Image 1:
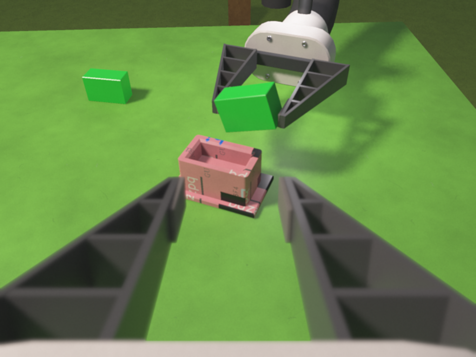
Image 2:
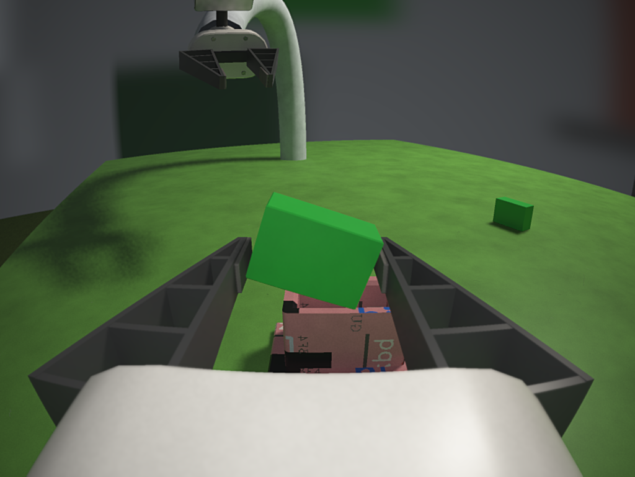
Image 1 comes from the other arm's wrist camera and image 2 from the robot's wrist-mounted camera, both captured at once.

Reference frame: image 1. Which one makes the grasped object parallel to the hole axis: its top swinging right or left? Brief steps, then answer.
Bottom at (254,124)
30 mm back along its center line: (244,91)
If it were straight, that would be at (255,91)
The difference has a component of 11.4 px left
At about 1.29 px/mm, that's 11.4 / 1.29 = 8.8 mm
Its top leans asin(8.8 / 30) = 17° that way, so its bottom points right
Final answer: right
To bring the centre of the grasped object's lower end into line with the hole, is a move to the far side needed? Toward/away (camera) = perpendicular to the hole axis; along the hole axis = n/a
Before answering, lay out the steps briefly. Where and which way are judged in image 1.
Image 1: bottom at (254,124), hole at (220,154)
Image 2: bottom at (301,282), hole at (345,293)
Let g be the gap along the axis, d the offset away from image 1's camera, and s the offset to the right in image 1
s ≈ 28.5 mm
In image 1 it looks 23.6 mm out along the axis: 0.78 g + 0.63 d - 0.03 s = 23.6
In image 2 it looks 3.6 mm out along the axis: 0.87 g - 0.43 d - 0.22 s = 3.6
Solving: g = 18.9 mm, d = 15.4 mm
Final answer: no
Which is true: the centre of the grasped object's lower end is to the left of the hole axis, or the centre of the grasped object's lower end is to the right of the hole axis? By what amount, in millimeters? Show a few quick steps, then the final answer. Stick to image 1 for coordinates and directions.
Bottom at (254,124), hole at (220,154)
Gap along the axis ≈ 19.0 mm
Pushed straight in, it lands at (254,142)
Its miss has a component of 34.2 px right
Scale that way ≈ 1.2 px/mm
Offset = 34.2 / 1.2 = 28.5 mm
Final answer: 28.5 mm right
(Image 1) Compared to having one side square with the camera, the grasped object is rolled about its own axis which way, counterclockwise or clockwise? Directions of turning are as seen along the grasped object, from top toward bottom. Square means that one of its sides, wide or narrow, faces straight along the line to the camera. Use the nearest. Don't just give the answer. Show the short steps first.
Across its bottom, its midline runs from (231,125) to (279,122)
Square to the camera, that would run from (229,132) to (280,115)
So it's rolled about 30° clockwise
Final answer: clockwise
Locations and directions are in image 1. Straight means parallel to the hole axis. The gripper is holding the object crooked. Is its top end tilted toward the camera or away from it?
away
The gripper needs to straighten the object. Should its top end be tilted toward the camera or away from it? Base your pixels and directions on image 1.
toward
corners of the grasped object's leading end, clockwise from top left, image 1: (236,119), (283,115), (275,129), (226,132)
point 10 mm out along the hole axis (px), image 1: (219,145)
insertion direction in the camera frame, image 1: [0.01, 0.74, 0.67]
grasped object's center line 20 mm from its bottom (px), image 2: (317,239)
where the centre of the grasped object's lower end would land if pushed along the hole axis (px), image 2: (302,321)
